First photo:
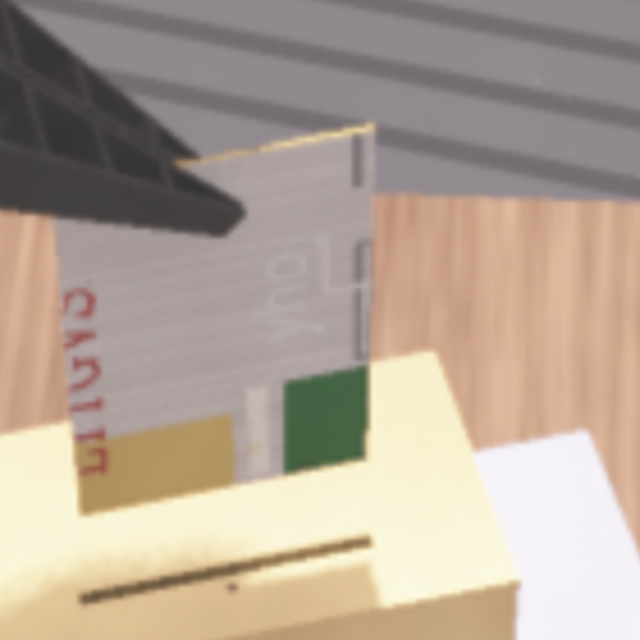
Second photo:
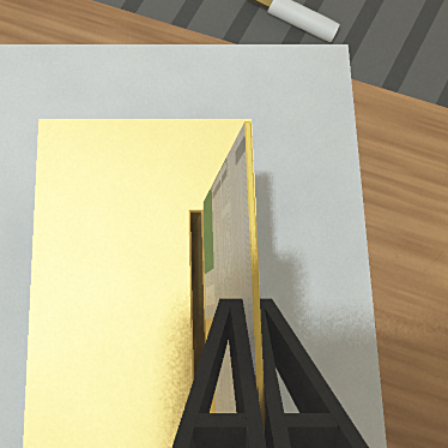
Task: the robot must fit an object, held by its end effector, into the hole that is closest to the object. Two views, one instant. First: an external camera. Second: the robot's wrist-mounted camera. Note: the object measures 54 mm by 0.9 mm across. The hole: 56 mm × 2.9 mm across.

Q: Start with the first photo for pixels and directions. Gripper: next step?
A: It's lined up and straight, so push it straight in.
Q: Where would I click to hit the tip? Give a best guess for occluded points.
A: x=224, y=488
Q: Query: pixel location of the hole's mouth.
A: x=225, y=568
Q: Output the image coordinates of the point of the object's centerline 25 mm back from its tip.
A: x=221, y=399
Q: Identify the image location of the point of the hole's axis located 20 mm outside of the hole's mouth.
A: x=223, y=502
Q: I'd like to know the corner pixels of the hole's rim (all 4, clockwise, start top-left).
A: x=78, y=591, x=368, y=533, x=372, y=545, x=81, y=603
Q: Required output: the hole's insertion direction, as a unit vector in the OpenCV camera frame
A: [0.07, 0.65, 0.75]
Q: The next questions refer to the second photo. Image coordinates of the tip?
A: x=207, y=328
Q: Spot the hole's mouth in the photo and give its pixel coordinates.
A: x=198, y=327
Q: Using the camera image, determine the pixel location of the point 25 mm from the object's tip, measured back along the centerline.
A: x=217, y=330
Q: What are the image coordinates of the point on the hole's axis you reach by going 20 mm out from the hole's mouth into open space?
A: x=204, y=328
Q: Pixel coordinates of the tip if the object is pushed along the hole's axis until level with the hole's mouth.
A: x=200, y=327
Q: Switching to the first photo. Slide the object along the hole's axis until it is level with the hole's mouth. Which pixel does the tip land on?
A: x=226, y=570
